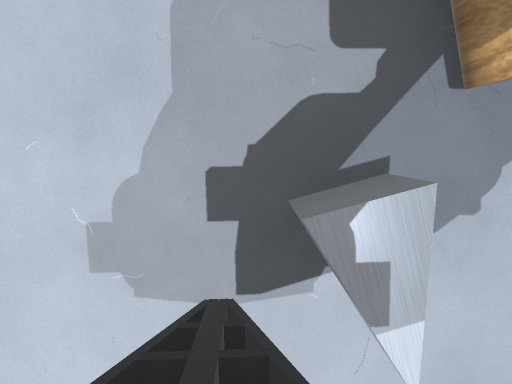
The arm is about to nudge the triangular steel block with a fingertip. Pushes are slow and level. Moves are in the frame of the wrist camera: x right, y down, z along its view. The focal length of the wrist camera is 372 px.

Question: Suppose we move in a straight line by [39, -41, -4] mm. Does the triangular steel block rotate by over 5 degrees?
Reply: Yes
